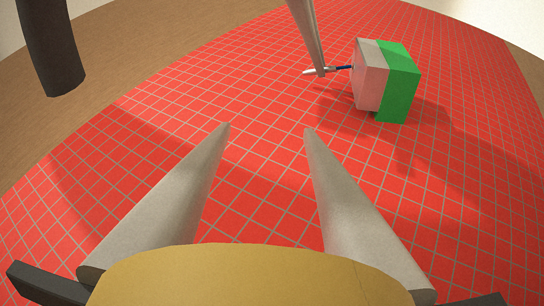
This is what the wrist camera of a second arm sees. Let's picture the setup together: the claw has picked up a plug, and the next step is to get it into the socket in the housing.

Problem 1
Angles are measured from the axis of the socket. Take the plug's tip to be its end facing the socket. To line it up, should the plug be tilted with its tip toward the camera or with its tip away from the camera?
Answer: Tilt it 16° with its tip away from the camera.
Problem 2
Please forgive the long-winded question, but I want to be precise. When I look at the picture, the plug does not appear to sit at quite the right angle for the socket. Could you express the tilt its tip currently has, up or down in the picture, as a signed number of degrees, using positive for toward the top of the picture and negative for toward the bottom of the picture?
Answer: +15°
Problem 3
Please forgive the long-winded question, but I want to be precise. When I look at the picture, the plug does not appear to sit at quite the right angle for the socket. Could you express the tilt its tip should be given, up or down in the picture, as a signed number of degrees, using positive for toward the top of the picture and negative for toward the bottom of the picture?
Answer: -15°
